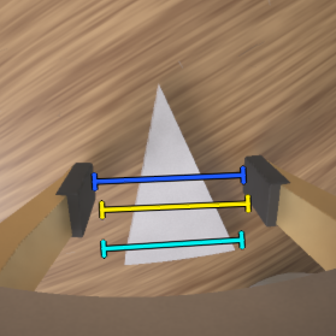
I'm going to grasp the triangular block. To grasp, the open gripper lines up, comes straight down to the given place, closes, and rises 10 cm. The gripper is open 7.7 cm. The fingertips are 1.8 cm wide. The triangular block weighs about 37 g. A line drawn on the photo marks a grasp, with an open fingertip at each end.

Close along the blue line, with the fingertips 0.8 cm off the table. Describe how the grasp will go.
It's held firmly, and lifts cleanly.
